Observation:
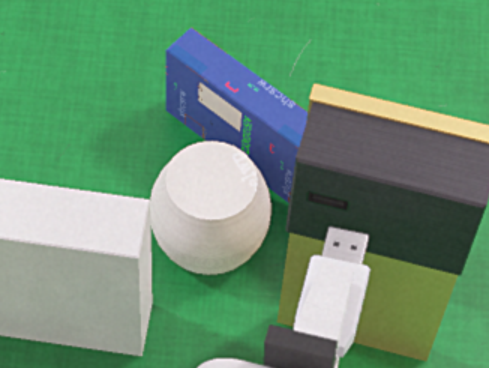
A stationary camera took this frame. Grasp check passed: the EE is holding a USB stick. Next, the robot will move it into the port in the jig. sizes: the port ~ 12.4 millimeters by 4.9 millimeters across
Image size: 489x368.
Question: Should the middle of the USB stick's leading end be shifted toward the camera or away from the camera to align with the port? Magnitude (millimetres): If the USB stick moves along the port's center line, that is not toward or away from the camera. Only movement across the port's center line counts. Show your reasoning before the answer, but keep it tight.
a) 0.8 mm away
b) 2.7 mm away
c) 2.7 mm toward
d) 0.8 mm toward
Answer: Tip at (348, 234), port at (327, 201)
Gap along the axis ≈ 11.3 mm
Pushed straight in, it lands at (356, 204)
Its miss has a component of 4.7 px toward the camera
Scale that way ≈ 1.76 px/mm
Offset = 4.7 / 1.76 = 2.7 mm
Answer: b

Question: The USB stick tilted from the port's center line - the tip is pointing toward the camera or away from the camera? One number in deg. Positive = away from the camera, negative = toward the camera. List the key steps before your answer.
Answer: If it were straight, the USB stick would be seen about 59° from end-on
It's seen about 56° from end-on
Its rear end leans 59 - 56 = 3° toward the camera, so its tip points away from the camera
Answer: 3
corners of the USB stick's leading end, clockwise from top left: (329, 226), (368, 234), (367, 242), (328, 235)
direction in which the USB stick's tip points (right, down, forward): [0.26, -0.85, 0.46]
